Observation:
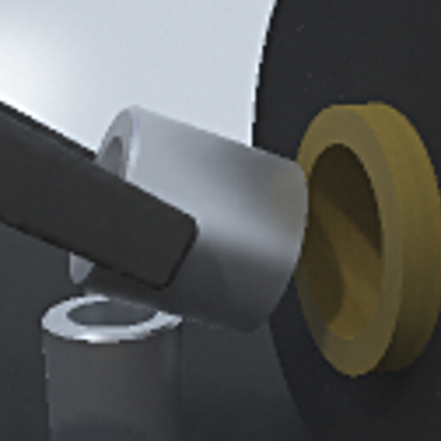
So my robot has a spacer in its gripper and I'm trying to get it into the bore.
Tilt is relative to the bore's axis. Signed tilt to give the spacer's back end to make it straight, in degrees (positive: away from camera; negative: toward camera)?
+4°
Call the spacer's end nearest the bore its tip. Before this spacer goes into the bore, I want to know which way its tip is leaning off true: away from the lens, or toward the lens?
Away from the lens
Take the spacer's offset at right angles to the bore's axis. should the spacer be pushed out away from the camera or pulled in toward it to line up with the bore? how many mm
pulled in toward the camera, 11.5 mm
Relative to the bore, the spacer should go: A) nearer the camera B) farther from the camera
A
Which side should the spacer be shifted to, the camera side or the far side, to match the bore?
The camera side, 11.5 mm.
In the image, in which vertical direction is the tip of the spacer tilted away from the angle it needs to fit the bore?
Down
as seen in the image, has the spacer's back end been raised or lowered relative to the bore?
it's been raised.
